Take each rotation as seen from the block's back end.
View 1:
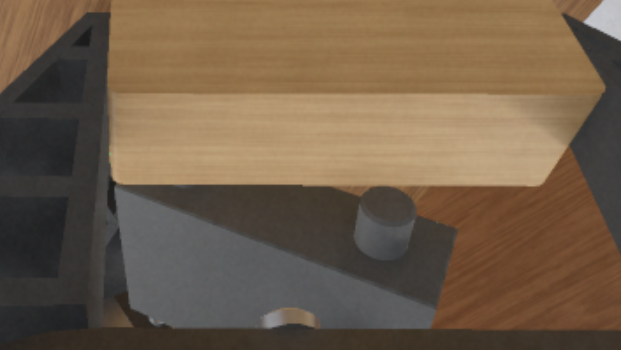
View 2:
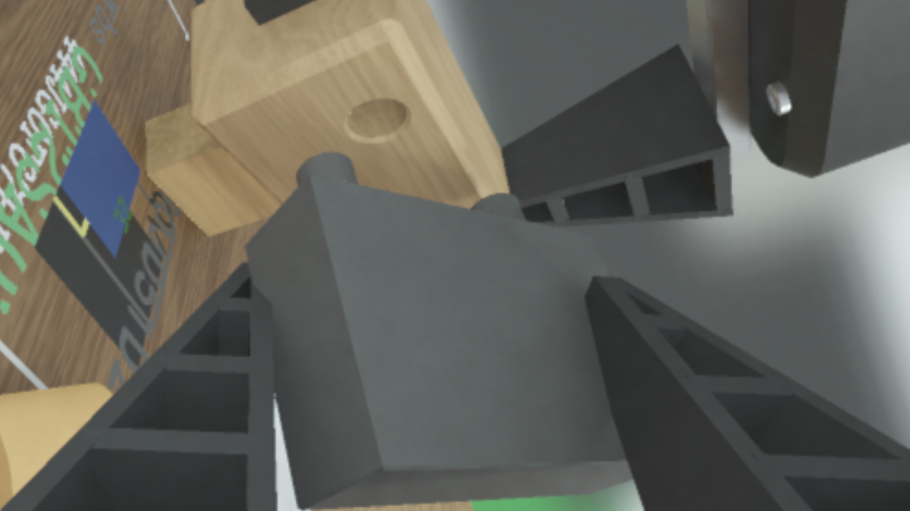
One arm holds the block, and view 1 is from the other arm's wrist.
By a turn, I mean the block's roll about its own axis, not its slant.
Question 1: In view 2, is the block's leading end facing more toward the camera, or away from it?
Away
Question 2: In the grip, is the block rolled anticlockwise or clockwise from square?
Clockwise
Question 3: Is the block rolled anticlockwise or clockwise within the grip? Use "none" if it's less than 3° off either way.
Clockwise
